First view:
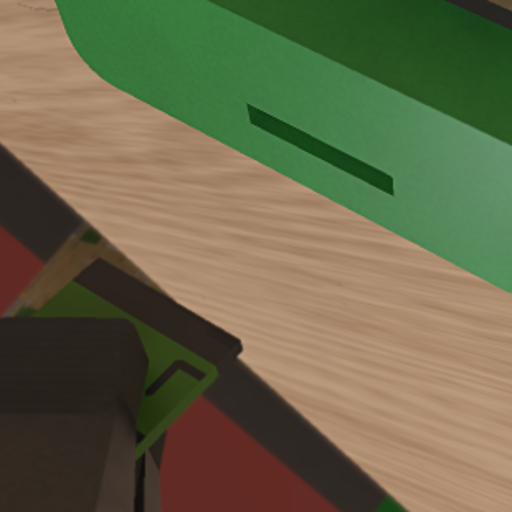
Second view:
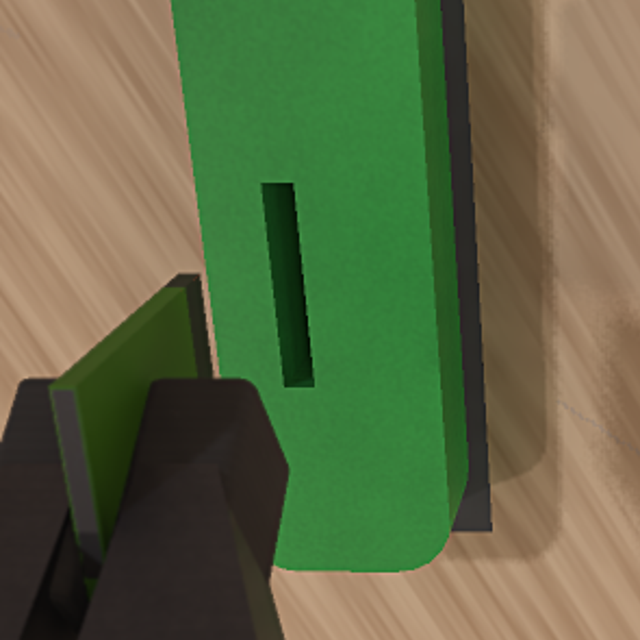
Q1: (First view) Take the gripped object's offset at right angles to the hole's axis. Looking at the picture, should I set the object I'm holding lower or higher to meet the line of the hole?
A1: higher
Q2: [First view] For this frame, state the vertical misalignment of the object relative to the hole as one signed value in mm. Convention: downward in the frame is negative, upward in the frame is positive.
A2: -1.1 mm
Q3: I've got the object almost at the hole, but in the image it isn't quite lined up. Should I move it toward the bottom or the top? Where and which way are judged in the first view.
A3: top
